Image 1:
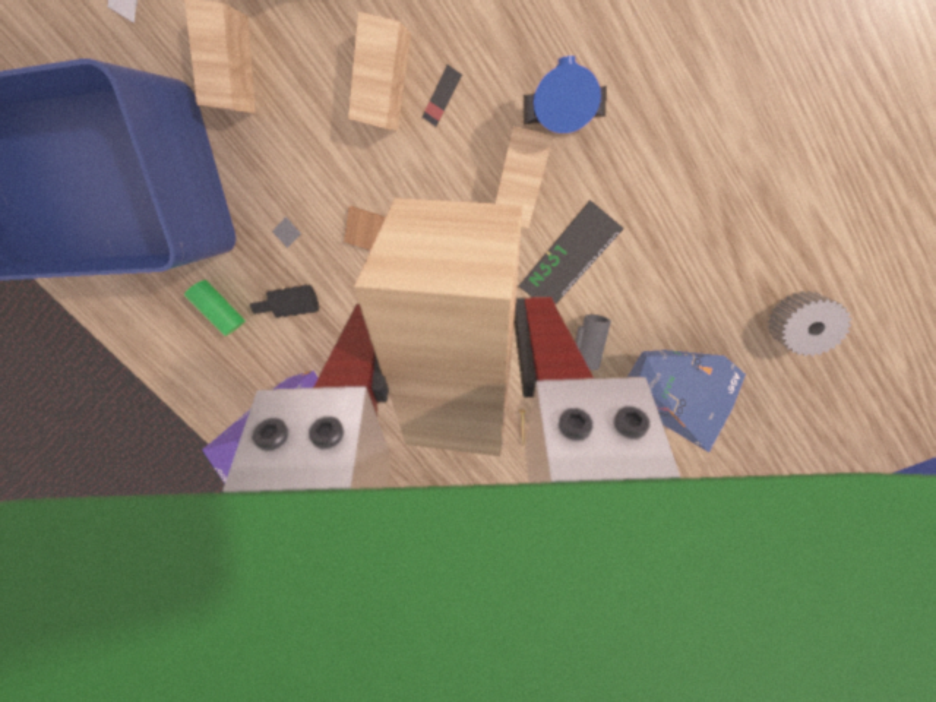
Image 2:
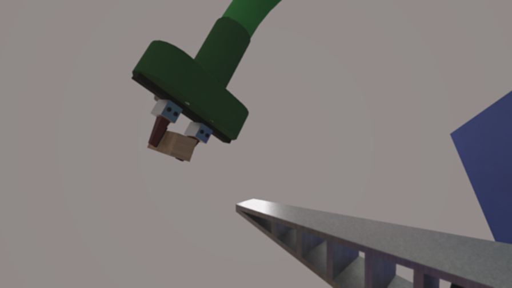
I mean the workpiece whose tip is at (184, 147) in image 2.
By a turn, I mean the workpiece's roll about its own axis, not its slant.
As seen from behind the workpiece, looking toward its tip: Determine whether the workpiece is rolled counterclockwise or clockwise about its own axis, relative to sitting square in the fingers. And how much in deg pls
10° clockwise

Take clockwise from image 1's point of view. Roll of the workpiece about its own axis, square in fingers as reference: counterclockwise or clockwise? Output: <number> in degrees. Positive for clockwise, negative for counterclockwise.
10

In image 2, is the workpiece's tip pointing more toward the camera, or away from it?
toward

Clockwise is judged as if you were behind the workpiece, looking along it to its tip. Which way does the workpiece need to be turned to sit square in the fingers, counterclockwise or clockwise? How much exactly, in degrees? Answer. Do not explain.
10° counterclockwise
